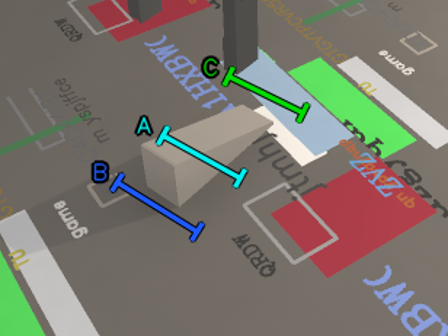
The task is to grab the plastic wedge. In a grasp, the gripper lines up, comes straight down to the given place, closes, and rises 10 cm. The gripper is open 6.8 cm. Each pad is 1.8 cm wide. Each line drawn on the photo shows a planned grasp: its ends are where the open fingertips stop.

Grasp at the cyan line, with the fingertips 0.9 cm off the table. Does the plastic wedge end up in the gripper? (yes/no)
yes
